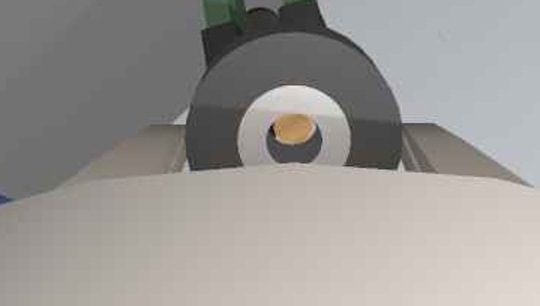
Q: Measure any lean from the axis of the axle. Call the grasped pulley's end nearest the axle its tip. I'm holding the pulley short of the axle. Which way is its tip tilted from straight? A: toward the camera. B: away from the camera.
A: B
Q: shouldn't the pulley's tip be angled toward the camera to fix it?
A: yes
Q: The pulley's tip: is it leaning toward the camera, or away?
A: away
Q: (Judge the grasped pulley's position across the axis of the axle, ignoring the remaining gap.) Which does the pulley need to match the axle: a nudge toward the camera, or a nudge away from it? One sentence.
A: It needs a nudge away from the camera.
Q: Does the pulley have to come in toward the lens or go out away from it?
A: out
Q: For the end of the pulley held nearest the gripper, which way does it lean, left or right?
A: left
